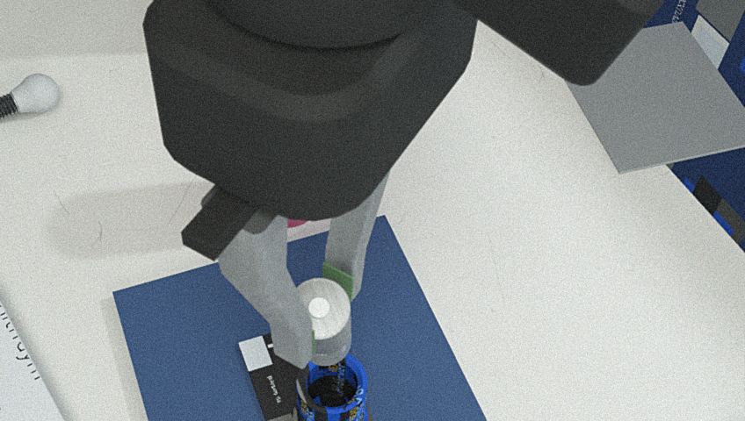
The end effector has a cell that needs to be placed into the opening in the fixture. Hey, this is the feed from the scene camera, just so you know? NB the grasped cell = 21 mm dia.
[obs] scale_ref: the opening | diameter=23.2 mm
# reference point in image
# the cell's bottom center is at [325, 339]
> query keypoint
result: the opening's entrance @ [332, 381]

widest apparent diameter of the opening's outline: 52 px
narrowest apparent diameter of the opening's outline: 47 px
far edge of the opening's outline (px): [332, 358]
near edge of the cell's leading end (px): [324, 365]
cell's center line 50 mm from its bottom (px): [321, 318]
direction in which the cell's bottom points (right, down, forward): [-0.01, 0.27, 0.96]
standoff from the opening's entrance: 47.3 mm
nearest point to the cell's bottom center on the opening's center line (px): [334, 326]
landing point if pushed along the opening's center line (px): [323, 393]
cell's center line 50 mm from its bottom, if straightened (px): [327, 270]

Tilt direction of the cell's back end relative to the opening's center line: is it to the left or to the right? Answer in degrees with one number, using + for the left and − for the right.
2

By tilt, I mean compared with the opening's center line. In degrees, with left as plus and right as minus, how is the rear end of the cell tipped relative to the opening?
+2°

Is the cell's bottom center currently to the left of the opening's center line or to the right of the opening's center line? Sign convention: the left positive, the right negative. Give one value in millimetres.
3.6

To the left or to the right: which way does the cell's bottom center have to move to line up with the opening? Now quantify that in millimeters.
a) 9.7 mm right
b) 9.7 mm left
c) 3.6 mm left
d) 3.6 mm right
d

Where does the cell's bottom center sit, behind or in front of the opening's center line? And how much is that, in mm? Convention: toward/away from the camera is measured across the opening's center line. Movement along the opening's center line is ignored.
in front, 6.2 mm

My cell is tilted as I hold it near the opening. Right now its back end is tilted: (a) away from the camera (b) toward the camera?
b
